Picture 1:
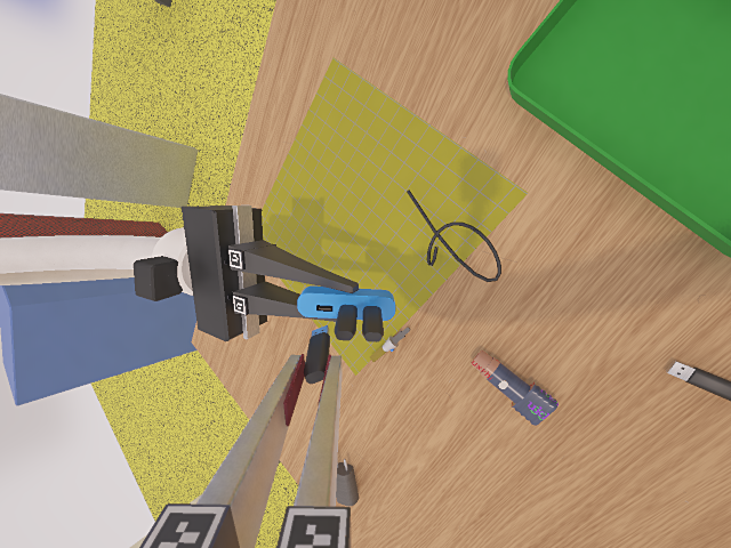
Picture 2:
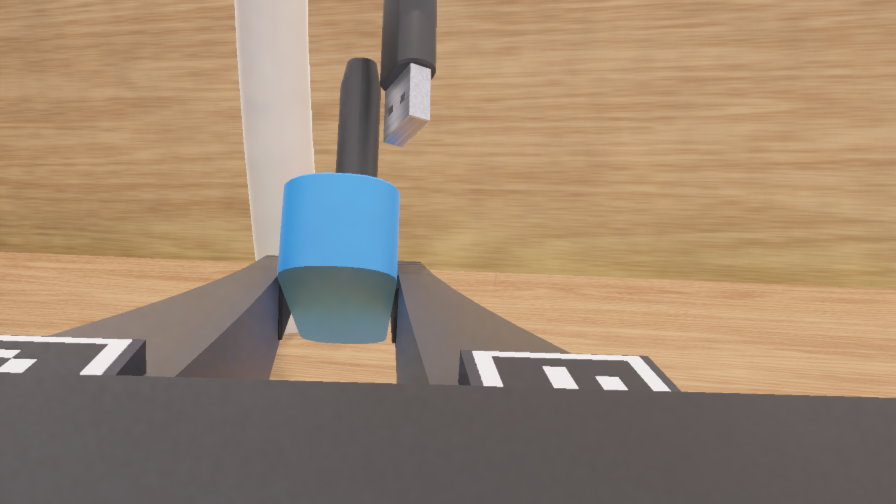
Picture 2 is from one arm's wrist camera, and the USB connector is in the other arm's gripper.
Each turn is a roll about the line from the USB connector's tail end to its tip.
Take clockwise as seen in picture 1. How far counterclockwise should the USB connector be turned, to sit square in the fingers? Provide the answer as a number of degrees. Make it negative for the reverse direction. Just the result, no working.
-21
